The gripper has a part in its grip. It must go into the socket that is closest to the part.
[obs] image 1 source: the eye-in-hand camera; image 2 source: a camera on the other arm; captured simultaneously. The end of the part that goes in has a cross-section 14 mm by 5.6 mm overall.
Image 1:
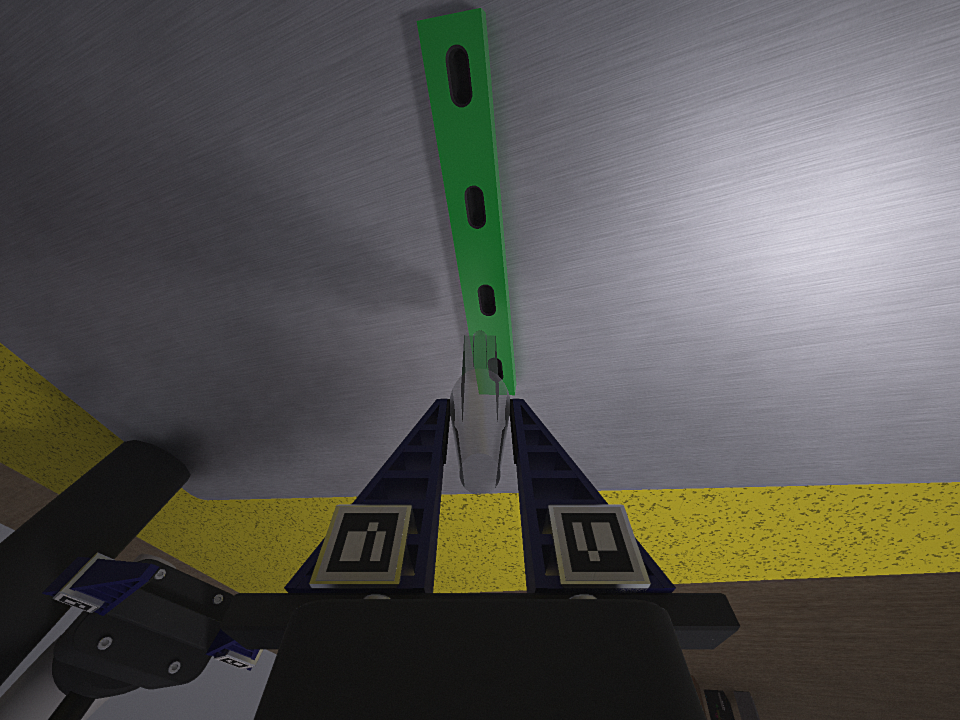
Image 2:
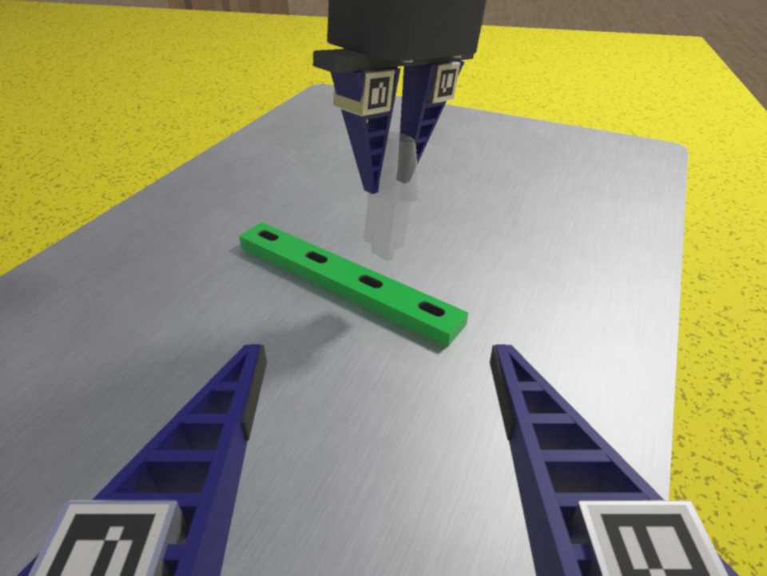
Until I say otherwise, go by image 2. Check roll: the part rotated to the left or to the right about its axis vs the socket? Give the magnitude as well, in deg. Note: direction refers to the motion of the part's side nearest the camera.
7° left

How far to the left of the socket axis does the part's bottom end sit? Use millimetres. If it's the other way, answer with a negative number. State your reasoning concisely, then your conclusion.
Tip at (382, 255), socket at (370, 281)
Gap along the axis ≈ 22.3 mm
Pushed straight in, it lands at (382, 287)
Its miss has a component of 11.6 px to the right
Scale that way ≈ 1.78 px/mm
Offset = 11.6 / 1.78 = 6.5 mm
=> -6.5

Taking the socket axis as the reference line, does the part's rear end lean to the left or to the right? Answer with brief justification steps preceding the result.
Tip at (382, 255)
50 mm back along its center line: (393, 164)
If it were straight, that would be at (382, 169)
The difference has a component of 11.6 px to the right
At about 2.11 px/mm, that's 11.6 / 2.11 = 5.5 mm
Its rear end leans asin(5.5 / 50) = 6° that way, so its tip points to the left
=> Right

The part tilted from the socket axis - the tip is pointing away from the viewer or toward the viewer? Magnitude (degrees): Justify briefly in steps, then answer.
If it were straight, the part would be seen about 54° from end-on
It's seen about 61° from end-on
Its rear end leans 61 - 54 = 7° away from the viewer, so its tip points toward the viewer
=> 7° toward

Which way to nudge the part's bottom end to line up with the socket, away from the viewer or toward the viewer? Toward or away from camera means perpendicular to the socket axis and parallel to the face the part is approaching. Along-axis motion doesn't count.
Away
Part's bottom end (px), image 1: (479, 343)
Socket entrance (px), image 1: (486, 300)
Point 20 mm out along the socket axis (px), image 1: (479, 323)
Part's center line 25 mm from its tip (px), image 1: (479, 383)
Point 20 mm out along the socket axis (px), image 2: (369, 252)
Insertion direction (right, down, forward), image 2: [0.00, 0.77, 0.64]
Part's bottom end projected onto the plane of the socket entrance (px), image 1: (487, 316)

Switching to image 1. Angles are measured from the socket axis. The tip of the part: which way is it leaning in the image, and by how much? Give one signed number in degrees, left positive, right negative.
9°
